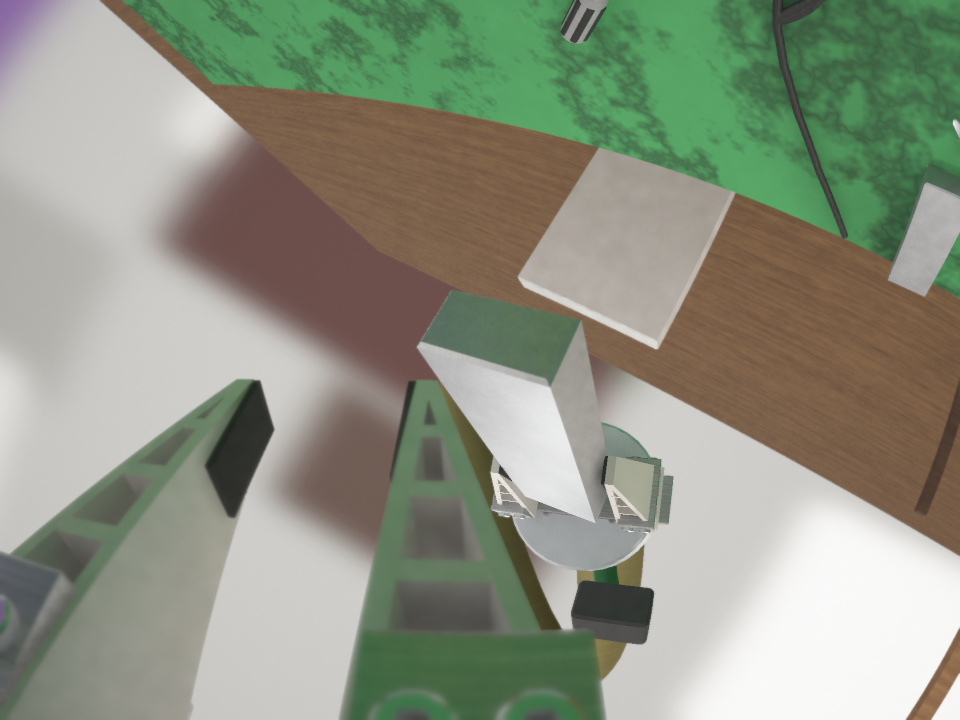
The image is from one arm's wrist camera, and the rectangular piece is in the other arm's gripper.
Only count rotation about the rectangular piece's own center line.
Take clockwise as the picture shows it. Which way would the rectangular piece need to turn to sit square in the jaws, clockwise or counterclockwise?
Counterclockwise
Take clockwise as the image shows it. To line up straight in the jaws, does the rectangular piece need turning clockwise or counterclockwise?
Counterclockwise
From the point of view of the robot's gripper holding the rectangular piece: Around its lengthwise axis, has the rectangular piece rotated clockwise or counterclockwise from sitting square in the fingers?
Counterclockwise
